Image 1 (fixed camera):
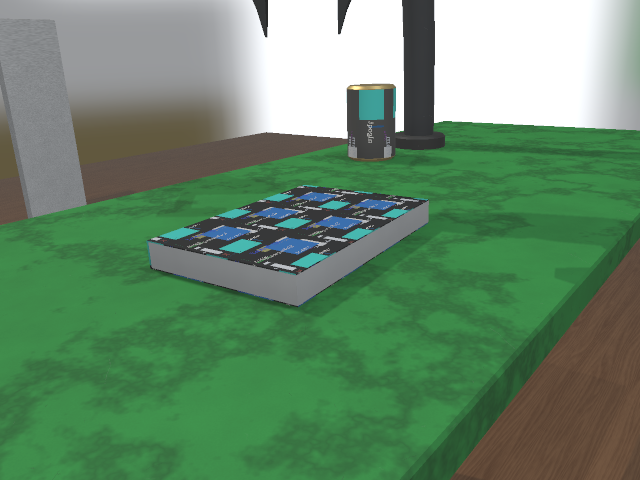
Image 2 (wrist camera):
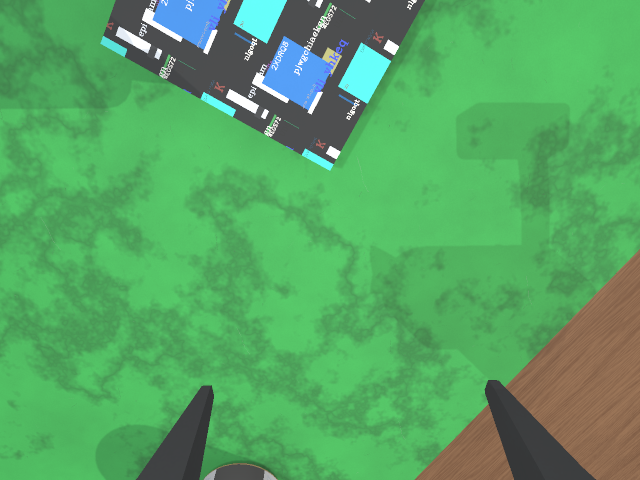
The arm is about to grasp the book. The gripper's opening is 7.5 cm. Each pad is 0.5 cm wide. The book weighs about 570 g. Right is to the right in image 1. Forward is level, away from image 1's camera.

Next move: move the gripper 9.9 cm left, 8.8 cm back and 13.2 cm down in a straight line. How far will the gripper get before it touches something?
All the way
